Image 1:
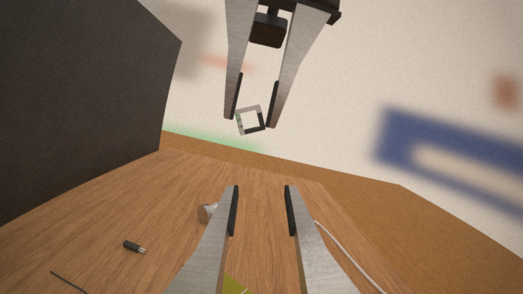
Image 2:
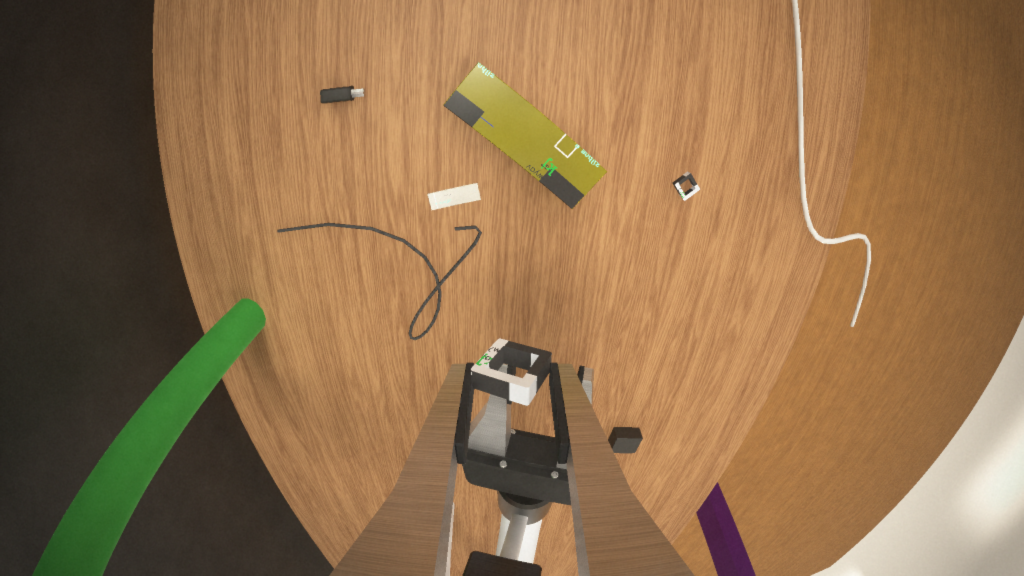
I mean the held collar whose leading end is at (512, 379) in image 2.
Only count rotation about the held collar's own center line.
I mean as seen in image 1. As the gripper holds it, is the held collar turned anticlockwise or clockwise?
Anticlockwise

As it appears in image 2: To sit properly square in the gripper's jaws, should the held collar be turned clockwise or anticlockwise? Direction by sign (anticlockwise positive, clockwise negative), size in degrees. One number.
25

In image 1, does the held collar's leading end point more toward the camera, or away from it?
Toward
